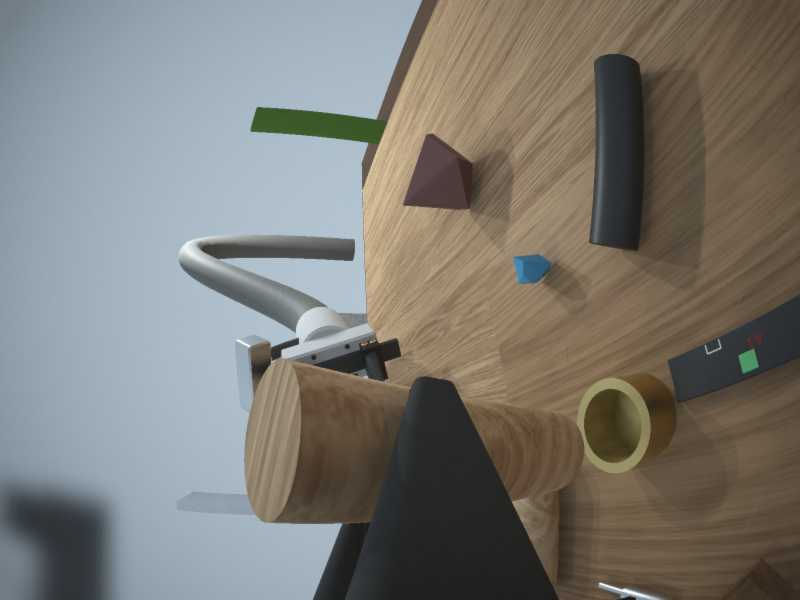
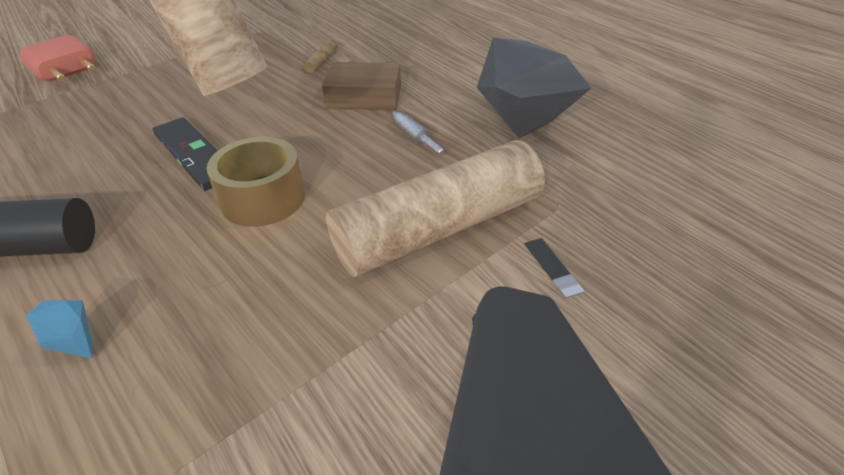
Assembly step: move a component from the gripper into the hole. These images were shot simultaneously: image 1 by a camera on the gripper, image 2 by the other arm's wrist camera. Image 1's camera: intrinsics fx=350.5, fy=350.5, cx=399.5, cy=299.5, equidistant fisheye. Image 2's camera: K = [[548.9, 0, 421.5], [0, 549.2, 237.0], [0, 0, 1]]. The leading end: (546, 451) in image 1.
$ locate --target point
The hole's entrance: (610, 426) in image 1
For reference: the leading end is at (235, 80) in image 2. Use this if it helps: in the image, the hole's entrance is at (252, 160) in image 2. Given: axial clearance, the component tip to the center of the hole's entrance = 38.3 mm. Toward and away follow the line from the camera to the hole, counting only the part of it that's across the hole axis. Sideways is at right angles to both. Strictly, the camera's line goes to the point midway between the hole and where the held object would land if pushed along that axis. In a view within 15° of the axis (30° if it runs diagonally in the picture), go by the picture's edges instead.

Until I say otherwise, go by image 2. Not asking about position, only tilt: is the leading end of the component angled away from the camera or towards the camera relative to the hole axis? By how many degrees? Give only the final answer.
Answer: 19 degrees towards
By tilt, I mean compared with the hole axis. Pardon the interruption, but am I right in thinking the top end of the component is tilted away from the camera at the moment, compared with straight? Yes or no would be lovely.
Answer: Yes
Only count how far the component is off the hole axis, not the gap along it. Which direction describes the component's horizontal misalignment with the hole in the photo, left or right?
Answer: Right
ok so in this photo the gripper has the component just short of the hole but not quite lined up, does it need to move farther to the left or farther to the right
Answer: farther to the left
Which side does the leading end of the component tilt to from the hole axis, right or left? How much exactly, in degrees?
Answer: 14 degrees right
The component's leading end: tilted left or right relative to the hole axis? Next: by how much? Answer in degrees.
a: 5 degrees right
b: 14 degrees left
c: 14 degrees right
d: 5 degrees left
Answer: c
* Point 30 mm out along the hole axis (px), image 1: (560, 440)
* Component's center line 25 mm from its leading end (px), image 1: (506, 453)
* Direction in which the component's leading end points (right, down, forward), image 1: [0.77, 0.30, 0.56]
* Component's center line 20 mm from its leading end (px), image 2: (210, 32)
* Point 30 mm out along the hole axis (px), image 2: (236, 101)
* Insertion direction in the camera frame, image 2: [0.02, 0.74, 0.68]
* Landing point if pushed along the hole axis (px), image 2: (256, 157)
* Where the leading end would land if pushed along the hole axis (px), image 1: (613, 431)
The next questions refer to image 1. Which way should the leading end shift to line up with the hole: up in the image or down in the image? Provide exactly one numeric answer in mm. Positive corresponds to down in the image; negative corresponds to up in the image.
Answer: -2
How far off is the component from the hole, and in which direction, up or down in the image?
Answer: 2 mm down
